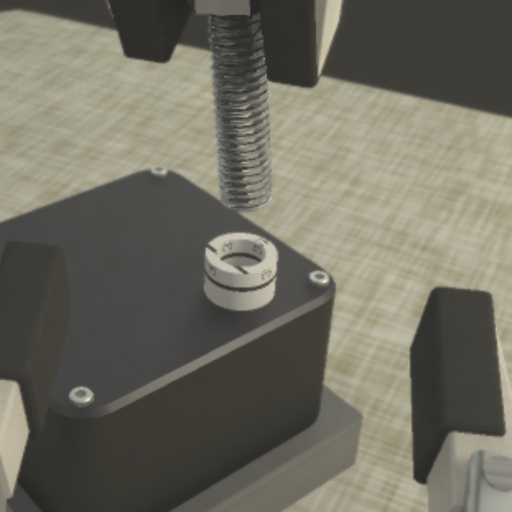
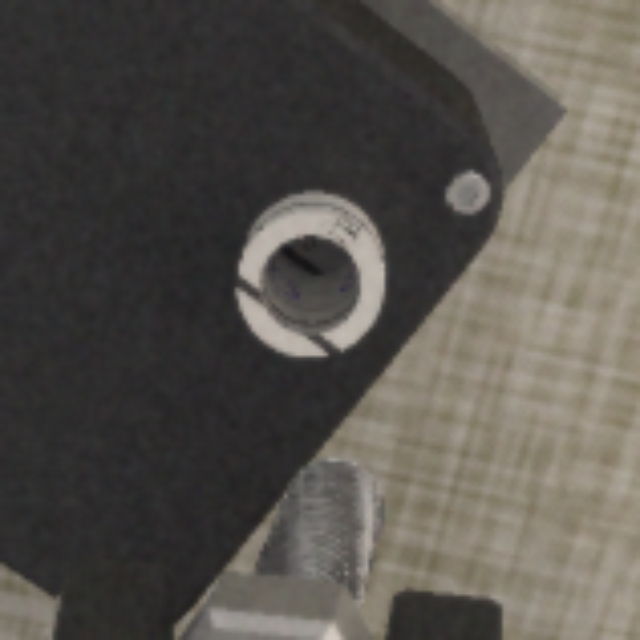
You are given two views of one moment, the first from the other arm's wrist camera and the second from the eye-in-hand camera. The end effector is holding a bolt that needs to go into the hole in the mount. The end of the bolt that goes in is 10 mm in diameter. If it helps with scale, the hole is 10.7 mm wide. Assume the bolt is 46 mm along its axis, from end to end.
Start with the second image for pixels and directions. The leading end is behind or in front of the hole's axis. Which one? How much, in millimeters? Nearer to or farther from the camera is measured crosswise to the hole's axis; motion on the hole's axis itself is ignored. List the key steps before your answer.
The second image: leading end at [336, 503], hole at [310, 285]
The first image: leading end at [246, 200], hole at [241, 252]
Let g be the gap along the axis, d the offset away from the second image's camera, and s the offset to the right in the second image
s ≈ 4.3 mm
In the second image it looks 20.3 mm out along the axis: 0.25 g + 0.97 d - 0.05 s = 20.3
In the first image it looks 9.8 mm out along the axis: 0.83 g - 0.55 d - 0.14 s = 9.8
Solving: g = 22.7 mm, d = 15.3 mm
=> Behind, 15.3 mm
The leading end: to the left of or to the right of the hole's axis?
Right
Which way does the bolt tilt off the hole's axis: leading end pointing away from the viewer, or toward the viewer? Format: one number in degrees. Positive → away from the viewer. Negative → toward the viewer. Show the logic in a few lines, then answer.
If it were straight, the bolt would be seen about 21° from end-on
It's seen about 21° from end-on
Its tail end leans 21 - 21 = 0°
=> 0
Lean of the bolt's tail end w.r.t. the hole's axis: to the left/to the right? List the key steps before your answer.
Leading end at [336, 503]
30 mm back along its center line: [293, 629]
If it were straight, that would be at [329, 639]
The difference has a component of 37.1 px to the left
At about 12.34 px/mm, that's 37.1 / 12.34 = 3.0 mm
Its tail end leans asin(3.0 / 30) = 6° that way, so its leading end points to the right
=> Left
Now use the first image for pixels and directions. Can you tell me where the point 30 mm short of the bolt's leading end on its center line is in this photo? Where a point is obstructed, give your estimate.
[238, 43]
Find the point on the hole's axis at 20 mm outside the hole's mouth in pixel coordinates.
[245, 171]
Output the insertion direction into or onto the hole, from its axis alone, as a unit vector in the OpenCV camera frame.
[-0.01, 0.80, 0.60]
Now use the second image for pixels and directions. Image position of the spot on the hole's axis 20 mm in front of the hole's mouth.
[303, 339]
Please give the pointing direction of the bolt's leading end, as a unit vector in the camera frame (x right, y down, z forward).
[0.20, -0.41, 0.89]
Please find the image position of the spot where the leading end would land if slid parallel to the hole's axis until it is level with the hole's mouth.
[339, 426]
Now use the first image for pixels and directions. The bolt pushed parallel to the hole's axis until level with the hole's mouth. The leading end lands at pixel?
[240, 297]
